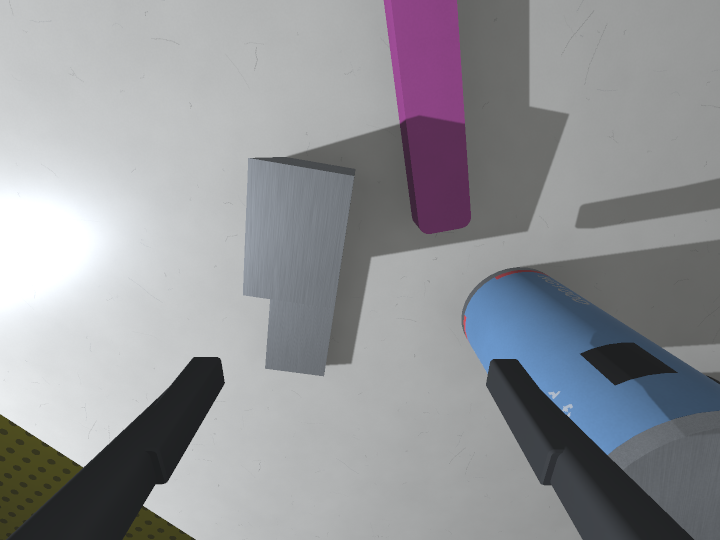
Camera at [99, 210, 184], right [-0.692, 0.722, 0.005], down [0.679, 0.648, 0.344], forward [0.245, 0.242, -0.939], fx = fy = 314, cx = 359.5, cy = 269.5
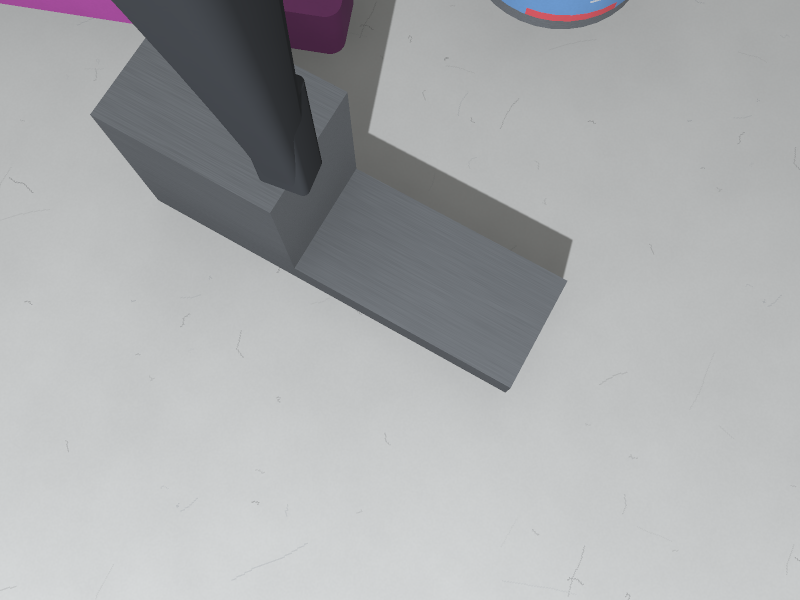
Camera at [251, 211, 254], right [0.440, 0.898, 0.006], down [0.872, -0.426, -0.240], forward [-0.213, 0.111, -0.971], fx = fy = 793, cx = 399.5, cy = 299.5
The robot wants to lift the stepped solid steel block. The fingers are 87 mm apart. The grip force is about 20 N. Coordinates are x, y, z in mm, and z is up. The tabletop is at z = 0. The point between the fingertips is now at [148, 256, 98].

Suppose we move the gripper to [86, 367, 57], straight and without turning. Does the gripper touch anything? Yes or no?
Yes

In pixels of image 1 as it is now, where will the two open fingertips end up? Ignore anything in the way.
[520, 369] and [696, 370]

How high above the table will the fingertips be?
57 mm

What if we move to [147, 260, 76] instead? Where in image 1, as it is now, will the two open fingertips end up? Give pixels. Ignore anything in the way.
[255, 337] and [474, 339]

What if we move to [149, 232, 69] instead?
[201, 288] and [419, 291]
